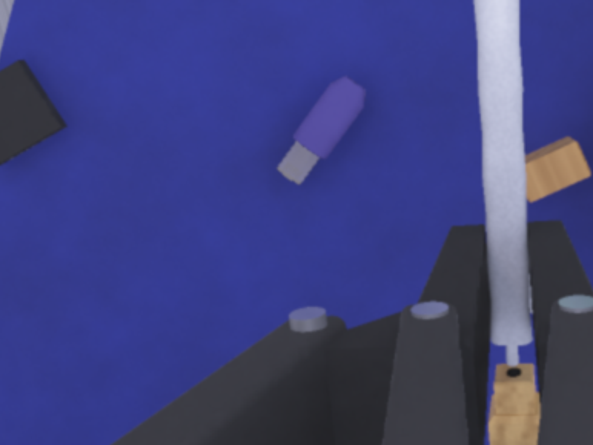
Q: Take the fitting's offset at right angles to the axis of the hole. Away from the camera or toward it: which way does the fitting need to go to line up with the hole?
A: away
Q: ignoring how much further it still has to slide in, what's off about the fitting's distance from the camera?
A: it's too close
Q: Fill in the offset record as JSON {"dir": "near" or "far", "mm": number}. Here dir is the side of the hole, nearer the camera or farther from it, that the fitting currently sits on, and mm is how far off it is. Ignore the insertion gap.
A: {"dir": "near", "mm": 4}
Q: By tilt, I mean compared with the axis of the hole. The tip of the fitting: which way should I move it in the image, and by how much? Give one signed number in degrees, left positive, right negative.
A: -2°
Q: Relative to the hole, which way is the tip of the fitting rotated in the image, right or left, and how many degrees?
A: Left, 2 degrees
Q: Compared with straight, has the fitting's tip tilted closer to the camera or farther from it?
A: Farther from the camera.
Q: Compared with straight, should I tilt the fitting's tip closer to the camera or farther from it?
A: Closer to the camera.
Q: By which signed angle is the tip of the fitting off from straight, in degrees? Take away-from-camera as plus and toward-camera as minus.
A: +3°
